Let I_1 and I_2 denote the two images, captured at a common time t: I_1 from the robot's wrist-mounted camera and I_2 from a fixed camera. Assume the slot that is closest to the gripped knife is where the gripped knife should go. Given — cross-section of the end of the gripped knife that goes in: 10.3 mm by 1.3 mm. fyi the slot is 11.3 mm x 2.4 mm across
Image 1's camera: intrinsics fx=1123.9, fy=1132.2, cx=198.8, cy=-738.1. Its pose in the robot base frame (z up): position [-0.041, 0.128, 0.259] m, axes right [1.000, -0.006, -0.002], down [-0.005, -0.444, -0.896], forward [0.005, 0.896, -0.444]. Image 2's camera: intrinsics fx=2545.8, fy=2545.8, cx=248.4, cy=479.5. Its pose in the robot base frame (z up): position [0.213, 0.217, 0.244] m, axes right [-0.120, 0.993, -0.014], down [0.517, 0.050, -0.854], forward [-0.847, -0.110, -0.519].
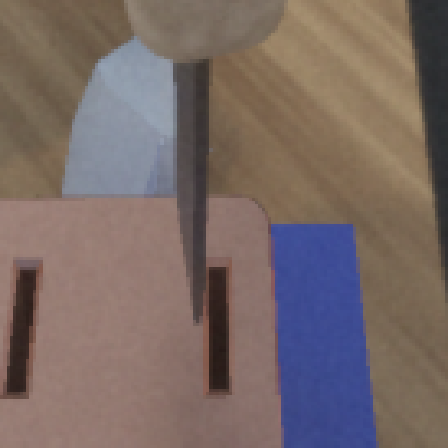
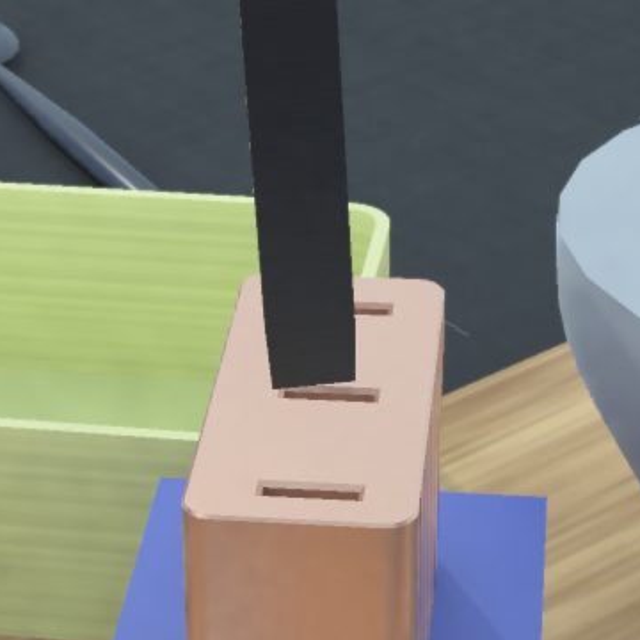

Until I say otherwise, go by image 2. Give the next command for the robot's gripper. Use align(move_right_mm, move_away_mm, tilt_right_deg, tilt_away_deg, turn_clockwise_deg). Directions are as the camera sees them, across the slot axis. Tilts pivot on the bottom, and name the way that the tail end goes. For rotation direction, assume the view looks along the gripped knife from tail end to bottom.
align(-0.4, -3.3, 3, 0, 11)
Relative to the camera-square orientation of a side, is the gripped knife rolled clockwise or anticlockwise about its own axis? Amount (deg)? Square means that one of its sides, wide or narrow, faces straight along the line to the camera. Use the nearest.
anticlockwise, 4°
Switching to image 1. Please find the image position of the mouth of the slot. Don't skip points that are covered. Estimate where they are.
[218, 323]
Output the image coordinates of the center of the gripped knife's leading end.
[189, 269]
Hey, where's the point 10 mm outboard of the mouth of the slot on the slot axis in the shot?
[219, 280]
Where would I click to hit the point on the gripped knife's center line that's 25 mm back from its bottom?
[189, 163]
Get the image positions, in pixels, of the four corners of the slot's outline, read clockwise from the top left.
[207, 263], [227, 263], [230, 388], [209, 388]
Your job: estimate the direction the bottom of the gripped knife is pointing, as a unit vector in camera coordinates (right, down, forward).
[-0.01, 0.87, 0.49]
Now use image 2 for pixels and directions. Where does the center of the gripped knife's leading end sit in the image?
[313, 384]
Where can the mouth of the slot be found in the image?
[310, 490]
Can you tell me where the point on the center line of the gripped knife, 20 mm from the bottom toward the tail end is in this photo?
[303, 227]
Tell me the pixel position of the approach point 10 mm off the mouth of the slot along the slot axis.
[309, 415]
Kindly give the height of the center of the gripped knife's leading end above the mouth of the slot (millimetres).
12.3 mm
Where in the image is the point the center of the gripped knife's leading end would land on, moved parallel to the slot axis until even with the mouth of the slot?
[313, 475]
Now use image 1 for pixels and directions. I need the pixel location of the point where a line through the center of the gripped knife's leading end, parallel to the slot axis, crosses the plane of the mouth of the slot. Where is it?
[189, 322]
